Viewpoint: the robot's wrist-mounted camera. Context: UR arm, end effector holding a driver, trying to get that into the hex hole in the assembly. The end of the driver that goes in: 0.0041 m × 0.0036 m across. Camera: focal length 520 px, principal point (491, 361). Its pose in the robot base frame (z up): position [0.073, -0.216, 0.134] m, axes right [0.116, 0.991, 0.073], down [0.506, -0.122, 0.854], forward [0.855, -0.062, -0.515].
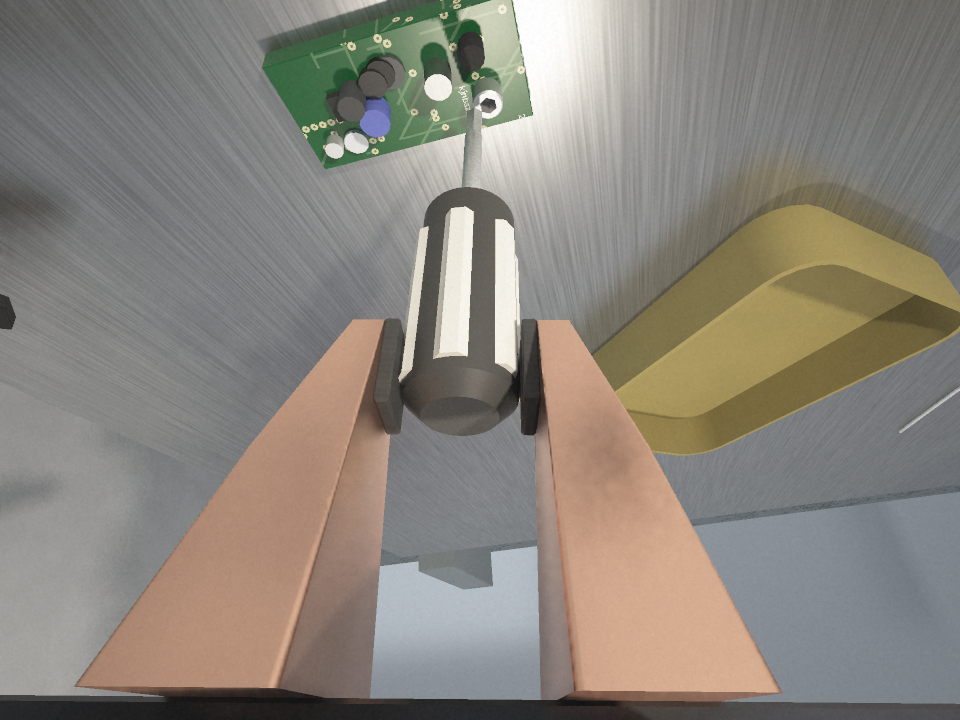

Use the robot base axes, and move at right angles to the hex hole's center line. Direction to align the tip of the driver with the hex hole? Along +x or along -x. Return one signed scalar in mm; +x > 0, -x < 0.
0

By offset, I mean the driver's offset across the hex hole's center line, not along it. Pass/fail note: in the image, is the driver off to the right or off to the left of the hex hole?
Off to the left

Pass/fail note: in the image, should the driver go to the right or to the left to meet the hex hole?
To the right

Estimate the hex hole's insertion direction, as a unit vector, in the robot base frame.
[0.00, 0.00, -1.00]

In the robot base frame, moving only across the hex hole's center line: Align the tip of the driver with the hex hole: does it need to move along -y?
No

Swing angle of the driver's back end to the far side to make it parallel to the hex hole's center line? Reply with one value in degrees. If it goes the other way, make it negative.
+4.7

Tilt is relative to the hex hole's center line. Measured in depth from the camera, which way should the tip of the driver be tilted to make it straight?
Toward the camera

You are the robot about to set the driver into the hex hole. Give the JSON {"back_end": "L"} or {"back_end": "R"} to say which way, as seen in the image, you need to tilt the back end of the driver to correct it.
{"back_end": "R"}

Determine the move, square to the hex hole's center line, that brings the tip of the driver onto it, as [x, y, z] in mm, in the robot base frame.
[0.2, 3.6, 0.0]

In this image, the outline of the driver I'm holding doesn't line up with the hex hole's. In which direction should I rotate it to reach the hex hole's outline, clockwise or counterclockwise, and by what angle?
Counterclockwise, 13.2°.

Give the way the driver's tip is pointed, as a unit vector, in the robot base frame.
[0.08, 0.07, -0.99]

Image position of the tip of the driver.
(474, 114)

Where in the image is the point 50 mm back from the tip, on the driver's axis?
(467, 255)

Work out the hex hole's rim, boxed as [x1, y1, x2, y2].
[479, 97, 496, 113]

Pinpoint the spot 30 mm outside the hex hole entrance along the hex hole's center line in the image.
(497, 187)

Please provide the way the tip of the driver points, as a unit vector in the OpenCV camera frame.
[0.01, -0.81, 0.58]

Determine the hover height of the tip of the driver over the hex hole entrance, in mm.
3 mm

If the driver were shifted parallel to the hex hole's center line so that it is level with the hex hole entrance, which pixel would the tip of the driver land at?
(473, 107)

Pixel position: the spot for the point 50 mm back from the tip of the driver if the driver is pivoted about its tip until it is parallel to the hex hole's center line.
(489, 269)
